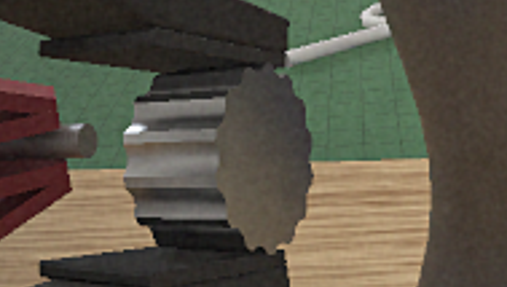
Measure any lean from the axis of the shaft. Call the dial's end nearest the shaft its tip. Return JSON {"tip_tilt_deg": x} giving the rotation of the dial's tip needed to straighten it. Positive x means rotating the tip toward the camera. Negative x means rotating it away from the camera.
{"tip_tilt_deg": 3}
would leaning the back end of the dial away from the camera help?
yes
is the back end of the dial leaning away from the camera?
no
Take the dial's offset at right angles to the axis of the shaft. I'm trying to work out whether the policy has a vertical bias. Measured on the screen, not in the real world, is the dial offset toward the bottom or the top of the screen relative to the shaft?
Bottom
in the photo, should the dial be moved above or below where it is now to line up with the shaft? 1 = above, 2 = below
1
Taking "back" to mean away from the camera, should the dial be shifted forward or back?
back
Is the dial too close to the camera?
Yes.
